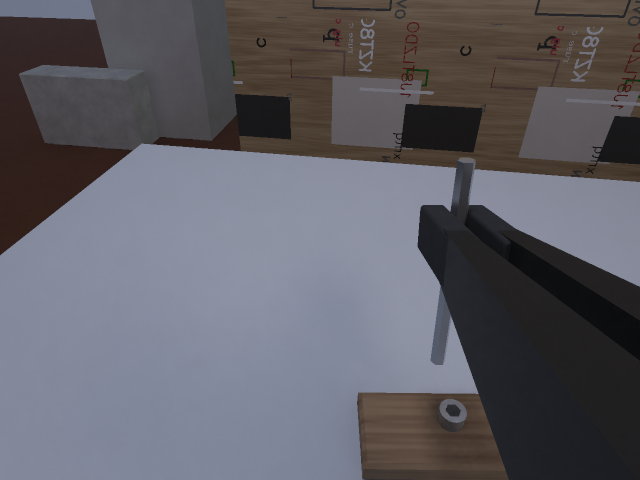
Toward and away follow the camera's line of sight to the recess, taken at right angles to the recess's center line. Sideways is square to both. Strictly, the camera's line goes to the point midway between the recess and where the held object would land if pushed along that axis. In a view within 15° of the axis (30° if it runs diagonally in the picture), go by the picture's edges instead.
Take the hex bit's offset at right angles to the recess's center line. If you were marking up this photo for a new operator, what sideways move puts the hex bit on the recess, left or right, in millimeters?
Right, 9.2 mm

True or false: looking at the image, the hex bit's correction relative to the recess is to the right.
True

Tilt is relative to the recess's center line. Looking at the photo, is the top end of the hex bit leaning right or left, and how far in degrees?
Left, 4.2°

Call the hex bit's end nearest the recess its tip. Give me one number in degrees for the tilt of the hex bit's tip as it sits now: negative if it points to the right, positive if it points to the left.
-4.2°

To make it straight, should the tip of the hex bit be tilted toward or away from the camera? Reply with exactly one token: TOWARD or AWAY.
AWAY
